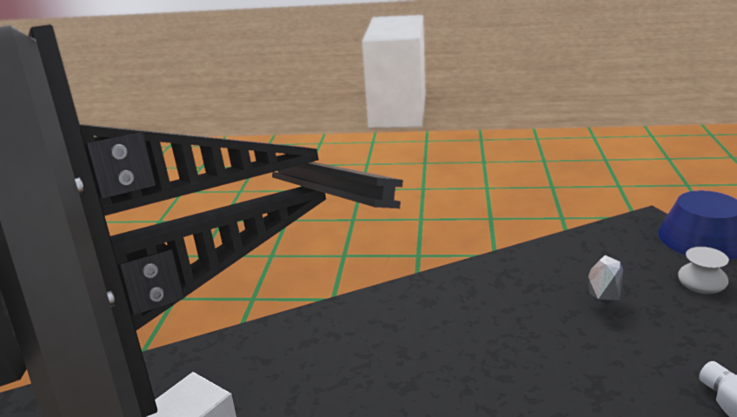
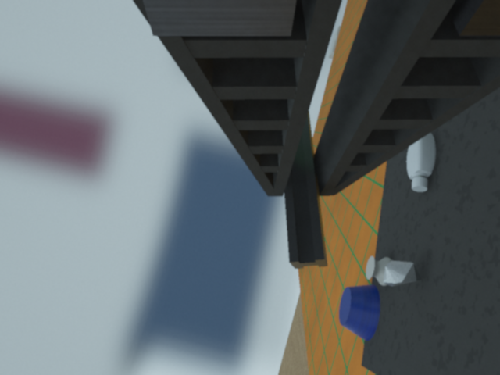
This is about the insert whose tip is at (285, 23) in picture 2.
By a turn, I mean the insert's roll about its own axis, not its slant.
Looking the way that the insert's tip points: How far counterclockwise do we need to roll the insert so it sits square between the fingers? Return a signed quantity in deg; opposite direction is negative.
-18
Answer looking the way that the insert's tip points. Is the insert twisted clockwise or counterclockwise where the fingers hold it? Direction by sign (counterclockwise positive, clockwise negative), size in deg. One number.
18
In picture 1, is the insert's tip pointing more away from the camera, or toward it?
Toward
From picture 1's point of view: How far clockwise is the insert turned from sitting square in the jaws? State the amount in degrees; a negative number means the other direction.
18
